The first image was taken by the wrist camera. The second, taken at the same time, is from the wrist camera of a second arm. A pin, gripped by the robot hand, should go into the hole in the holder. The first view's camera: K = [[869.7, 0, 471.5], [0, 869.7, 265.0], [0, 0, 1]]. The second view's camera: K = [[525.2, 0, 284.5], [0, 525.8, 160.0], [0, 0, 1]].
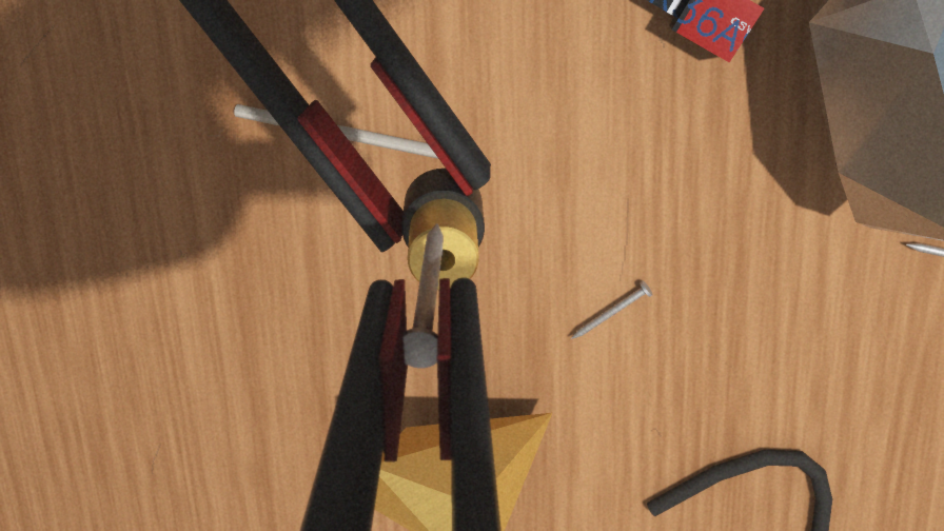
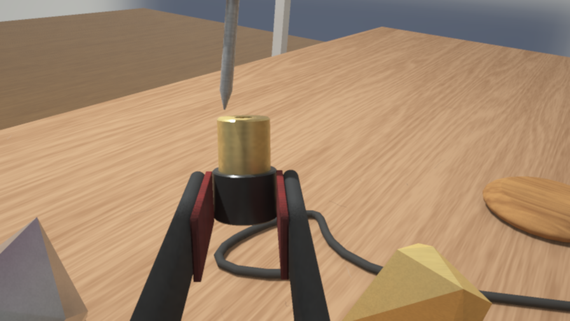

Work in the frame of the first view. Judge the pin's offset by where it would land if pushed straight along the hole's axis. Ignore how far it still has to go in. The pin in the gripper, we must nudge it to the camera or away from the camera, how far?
Away from the camera, 7.9 mm.
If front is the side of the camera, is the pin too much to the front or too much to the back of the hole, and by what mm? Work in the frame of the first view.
Too much to the front, 7.9 mm.
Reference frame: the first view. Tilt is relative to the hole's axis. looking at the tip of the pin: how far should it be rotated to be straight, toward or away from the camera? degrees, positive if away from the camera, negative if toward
+5°
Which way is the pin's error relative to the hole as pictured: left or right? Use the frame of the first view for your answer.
Left
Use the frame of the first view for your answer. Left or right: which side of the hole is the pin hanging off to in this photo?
left
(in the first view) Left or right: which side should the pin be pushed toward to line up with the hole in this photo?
right
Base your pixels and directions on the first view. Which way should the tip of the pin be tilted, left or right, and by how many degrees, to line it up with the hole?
Left, 3 degrees
